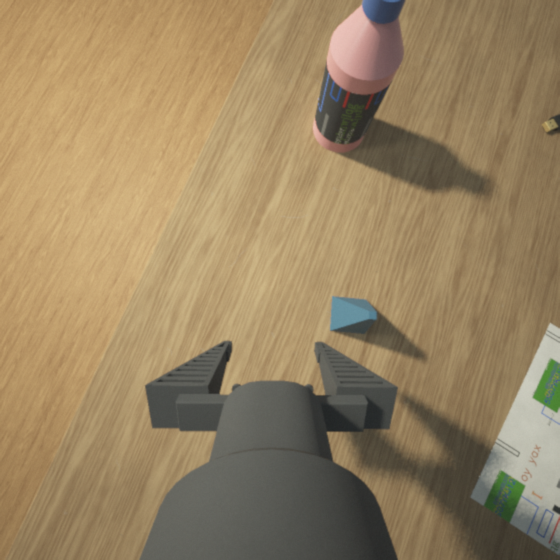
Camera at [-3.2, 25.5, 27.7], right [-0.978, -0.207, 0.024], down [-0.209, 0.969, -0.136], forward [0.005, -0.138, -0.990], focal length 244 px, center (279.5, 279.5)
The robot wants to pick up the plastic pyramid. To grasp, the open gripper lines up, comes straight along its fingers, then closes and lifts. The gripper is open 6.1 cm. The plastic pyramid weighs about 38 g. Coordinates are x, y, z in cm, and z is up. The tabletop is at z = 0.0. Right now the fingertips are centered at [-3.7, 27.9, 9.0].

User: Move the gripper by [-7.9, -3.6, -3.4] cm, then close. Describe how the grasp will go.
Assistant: It's held firmly, and lifts cleanly.
